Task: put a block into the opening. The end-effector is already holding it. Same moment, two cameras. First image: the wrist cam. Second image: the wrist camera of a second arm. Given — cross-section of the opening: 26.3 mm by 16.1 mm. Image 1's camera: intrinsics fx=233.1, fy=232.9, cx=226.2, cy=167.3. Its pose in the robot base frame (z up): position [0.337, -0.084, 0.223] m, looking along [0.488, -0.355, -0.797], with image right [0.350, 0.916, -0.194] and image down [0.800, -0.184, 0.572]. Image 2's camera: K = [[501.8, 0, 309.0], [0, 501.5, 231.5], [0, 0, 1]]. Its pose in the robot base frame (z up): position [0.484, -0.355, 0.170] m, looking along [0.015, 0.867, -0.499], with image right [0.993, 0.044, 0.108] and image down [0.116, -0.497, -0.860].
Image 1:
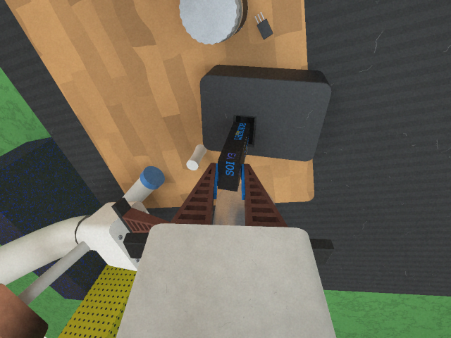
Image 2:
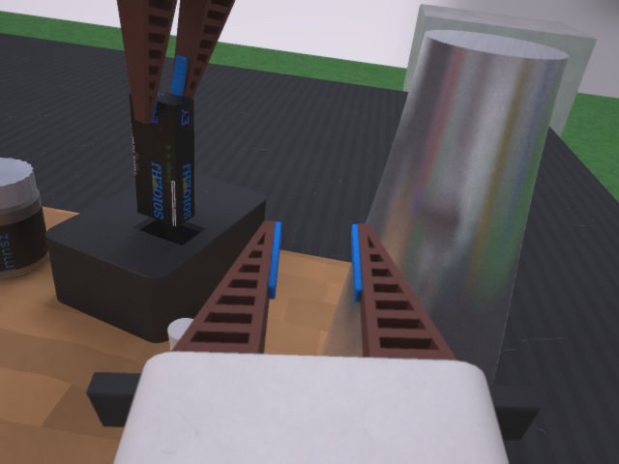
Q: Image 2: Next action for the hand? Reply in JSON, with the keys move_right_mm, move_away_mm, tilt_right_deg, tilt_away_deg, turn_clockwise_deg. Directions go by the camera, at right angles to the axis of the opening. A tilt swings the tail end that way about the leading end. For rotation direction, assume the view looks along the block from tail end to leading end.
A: {"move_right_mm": 1.4, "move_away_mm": 0.8, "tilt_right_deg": 0, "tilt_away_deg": 0, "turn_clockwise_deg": -1}
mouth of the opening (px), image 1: (244, 131)
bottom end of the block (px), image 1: (241, 135)
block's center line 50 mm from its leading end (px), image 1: (230, 169)
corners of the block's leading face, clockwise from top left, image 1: (233, 121), (250, 123), (247, 148), (232, 146)
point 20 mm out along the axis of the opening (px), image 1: (240, 142)
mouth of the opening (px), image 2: (169, 228)
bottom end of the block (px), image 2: (166, 214)
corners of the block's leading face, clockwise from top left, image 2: (137, 212), (156, 202), (194, 215), (177, 226)
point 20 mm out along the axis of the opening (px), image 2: (168, 192)
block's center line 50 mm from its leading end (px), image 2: (162, 115)
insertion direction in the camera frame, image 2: [-0.11, 0.86, 0.50]
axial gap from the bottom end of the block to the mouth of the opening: 8.5 mm
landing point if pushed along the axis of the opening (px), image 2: (166, 229)
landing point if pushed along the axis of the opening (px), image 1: (242, 130)
